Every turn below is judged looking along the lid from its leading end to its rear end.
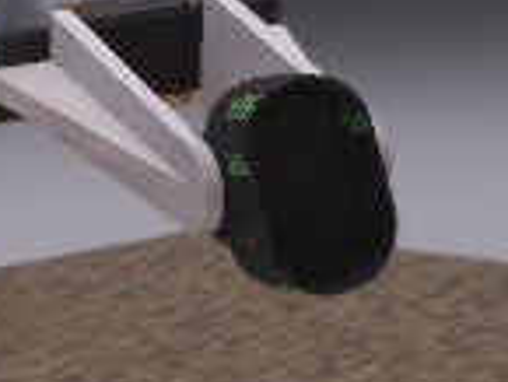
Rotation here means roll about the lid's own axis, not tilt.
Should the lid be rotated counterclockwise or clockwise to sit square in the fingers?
clockwise

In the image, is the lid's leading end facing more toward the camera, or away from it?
toward

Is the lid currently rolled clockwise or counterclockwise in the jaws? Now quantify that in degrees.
counterclockwise, 9°
